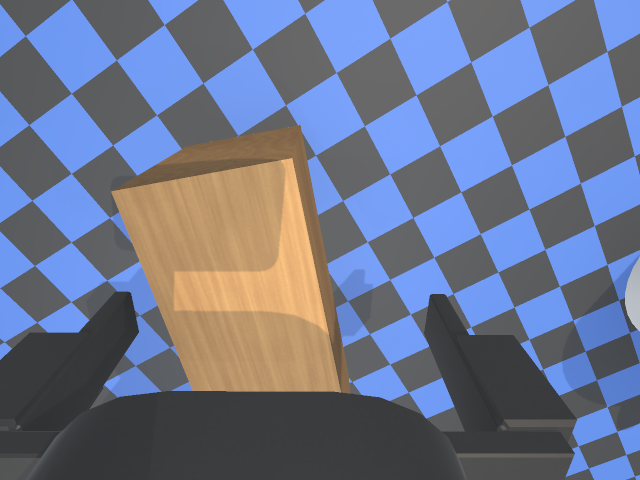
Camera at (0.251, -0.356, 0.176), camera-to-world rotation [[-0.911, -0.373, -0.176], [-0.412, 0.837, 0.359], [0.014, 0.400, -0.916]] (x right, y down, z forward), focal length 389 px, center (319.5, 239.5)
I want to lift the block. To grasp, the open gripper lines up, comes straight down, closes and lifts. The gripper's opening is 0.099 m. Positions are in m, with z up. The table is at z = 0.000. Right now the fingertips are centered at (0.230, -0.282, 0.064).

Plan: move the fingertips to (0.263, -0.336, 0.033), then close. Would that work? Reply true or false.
false

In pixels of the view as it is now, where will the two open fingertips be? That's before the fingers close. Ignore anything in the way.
(117, 109) and (400, 114)

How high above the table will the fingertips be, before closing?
0.033 m
